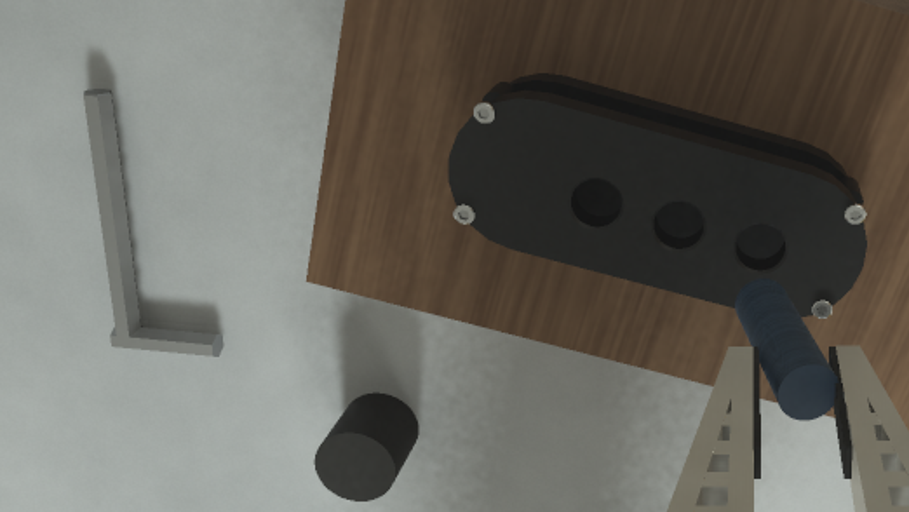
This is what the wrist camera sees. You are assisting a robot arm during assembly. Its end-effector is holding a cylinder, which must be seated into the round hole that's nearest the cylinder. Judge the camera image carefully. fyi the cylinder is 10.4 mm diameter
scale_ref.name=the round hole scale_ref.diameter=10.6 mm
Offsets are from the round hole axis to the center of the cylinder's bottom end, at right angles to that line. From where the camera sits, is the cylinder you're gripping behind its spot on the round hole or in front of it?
Behind
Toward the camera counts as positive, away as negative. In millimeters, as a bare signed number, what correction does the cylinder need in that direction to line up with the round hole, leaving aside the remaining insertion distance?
2.4
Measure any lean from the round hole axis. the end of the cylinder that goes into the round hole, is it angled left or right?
left
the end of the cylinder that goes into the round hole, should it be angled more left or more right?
right
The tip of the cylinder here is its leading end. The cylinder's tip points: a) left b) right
a
